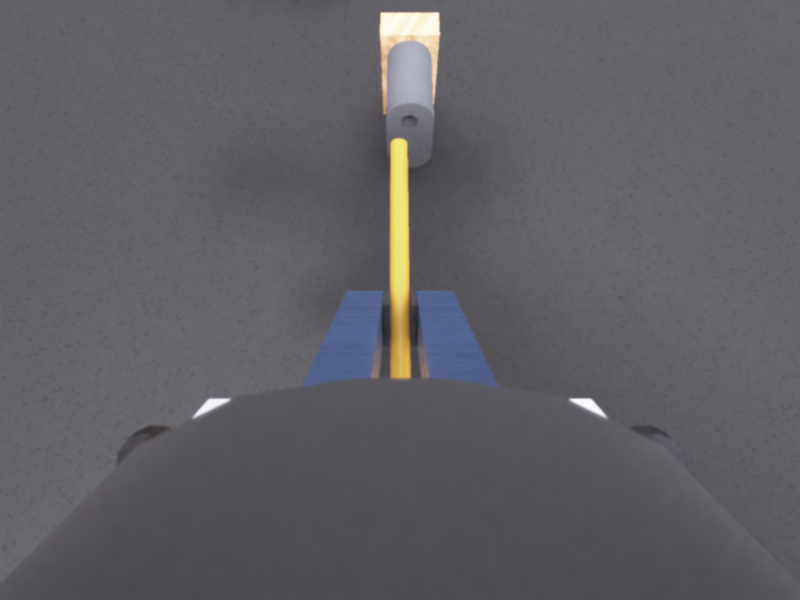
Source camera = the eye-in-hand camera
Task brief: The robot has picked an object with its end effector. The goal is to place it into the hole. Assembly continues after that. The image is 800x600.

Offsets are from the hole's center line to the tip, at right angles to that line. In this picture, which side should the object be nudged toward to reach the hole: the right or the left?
It should be nudged toward the right.

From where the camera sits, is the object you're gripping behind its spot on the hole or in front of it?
Behind

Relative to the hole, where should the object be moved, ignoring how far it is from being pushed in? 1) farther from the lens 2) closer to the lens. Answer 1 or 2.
2

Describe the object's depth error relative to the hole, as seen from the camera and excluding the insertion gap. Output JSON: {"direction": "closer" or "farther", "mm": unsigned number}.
{"direction": "farther", "mm": 2}
